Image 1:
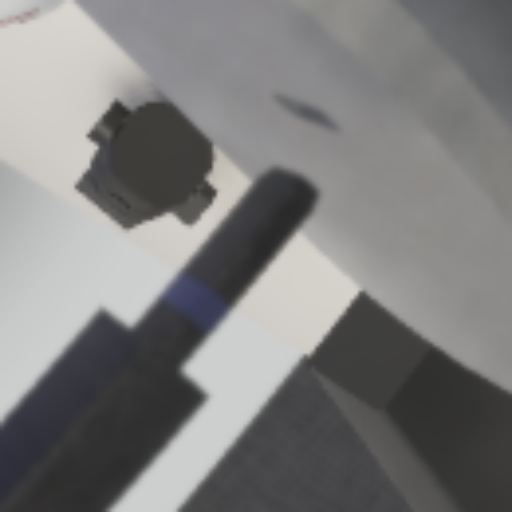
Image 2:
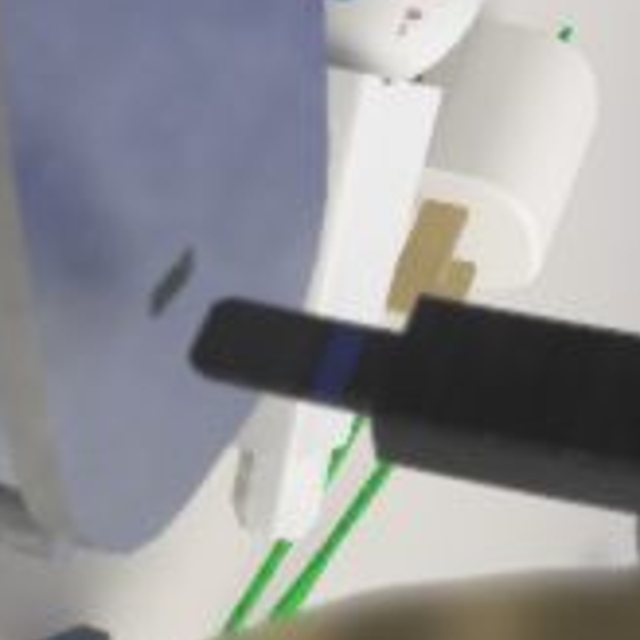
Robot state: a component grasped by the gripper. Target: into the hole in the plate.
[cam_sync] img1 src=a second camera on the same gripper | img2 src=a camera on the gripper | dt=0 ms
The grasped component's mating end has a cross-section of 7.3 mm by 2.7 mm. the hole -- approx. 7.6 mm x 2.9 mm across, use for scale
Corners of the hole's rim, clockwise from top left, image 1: [268, 90], [323, 110], [345, 135], [290, 114]
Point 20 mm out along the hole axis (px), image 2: [405, 341]
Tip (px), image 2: [203, 333]
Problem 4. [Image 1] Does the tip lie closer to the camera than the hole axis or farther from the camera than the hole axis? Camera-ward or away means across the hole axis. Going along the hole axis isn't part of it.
Closer
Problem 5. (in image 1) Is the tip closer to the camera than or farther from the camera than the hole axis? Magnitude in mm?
Closer, 3.9 mm
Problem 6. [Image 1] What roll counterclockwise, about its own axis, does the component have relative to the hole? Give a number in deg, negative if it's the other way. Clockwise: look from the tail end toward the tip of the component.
13
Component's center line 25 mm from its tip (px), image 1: [70, 447]
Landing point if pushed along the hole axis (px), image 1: [339, 123]
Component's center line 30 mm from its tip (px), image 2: [583, 413]
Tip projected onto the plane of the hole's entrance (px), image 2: [145, 317]
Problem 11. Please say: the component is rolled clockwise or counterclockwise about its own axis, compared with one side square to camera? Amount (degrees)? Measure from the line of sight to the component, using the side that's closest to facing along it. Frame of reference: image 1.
Clockwise, 22 degrees
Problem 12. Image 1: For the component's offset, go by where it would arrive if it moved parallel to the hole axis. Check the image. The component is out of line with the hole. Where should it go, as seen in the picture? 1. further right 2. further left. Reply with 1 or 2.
2
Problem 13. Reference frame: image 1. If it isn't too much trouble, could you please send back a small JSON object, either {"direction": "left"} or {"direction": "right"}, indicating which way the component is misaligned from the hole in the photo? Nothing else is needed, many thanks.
{"direction": "right"}
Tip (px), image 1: [297, 179]
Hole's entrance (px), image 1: [306, 112]
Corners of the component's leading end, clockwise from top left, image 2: [215, 296], [220, 314], [191, 371], [186, 354]
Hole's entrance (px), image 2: [172, 283]
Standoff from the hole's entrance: 5.1 mm
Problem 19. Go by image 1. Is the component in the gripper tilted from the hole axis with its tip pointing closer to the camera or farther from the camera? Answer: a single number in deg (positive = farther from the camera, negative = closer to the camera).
-2
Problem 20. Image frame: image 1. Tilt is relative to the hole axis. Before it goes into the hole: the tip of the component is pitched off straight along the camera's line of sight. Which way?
Toward the lens
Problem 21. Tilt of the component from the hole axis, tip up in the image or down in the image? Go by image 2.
Down
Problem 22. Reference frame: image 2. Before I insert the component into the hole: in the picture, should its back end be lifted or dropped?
Dropped
